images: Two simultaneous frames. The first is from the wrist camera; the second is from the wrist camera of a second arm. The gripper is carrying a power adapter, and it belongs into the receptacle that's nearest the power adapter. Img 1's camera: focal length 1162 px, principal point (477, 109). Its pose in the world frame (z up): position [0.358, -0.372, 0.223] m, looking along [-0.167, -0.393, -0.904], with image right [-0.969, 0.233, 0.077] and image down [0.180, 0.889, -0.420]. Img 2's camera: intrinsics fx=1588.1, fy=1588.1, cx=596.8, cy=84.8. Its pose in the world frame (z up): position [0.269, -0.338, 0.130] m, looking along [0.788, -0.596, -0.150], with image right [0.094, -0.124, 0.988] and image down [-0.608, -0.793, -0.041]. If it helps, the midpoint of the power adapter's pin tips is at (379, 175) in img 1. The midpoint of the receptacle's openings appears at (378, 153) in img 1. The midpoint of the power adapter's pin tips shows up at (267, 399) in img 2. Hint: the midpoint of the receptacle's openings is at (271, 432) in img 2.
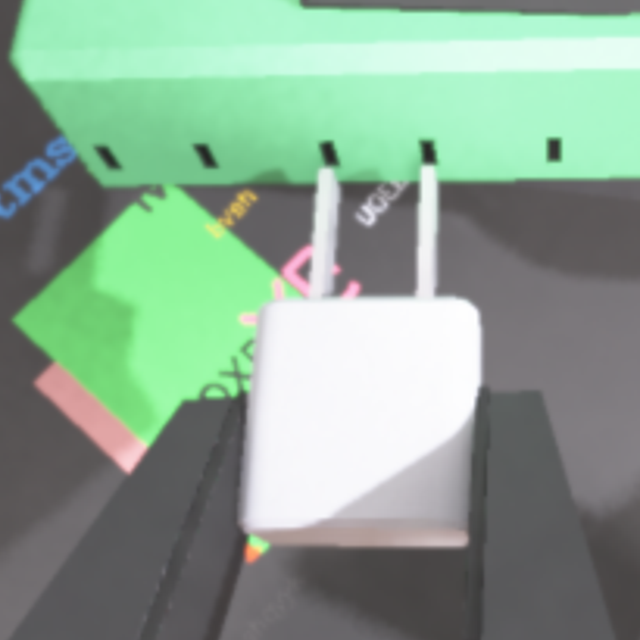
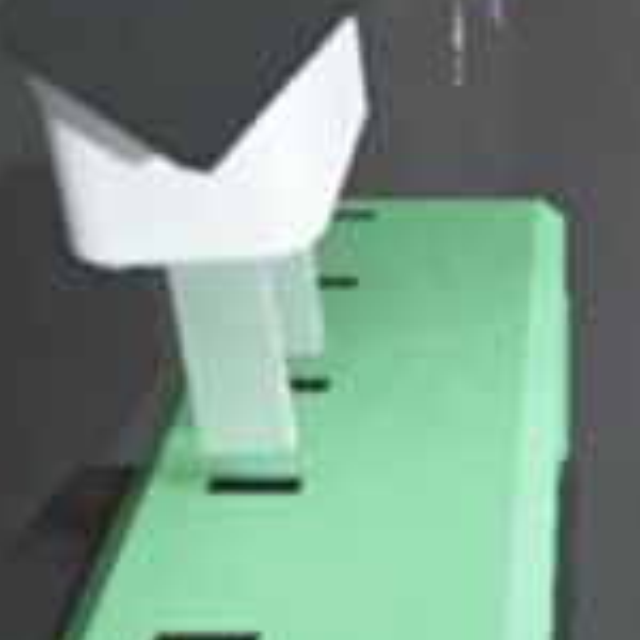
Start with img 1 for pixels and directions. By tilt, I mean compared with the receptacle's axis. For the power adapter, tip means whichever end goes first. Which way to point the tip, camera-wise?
Away from the camera.
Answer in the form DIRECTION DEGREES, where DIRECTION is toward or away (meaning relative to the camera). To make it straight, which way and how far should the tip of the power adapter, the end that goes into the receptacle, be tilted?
away 3.5
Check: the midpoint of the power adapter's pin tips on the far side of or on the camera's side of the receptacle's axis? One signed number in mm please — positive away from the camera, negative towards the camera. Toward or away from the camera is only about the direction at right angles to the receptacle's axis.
0
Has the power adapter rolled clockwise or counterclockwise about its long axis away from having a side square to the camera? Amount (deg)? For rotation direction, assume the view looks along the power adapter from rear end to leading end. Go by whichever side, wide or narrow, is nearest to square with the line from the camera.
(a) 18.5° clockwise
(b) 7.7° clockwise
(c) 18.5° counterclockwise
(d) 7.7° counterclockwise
d
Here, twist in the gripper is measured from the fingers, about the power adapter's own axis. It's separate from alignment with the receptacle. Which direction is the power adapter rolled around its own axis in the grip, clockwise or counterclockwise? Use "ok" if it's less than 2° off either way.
ok
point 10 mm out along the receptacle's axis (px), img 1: (375, 224)
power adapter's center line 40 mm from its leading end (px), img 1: (361, 507)
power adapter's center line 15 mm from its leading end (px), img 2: (238, 223)
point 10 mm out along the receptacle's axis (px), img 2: (260, 320)
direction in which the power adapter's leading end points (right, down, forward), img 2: [0.06, 0.92, 0.39]
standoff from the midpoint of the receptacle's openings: 3 mm
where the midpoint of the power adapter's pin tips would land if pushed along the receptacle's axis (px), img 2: (271, 434)
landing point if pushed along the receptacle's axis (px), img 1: (380, 153)
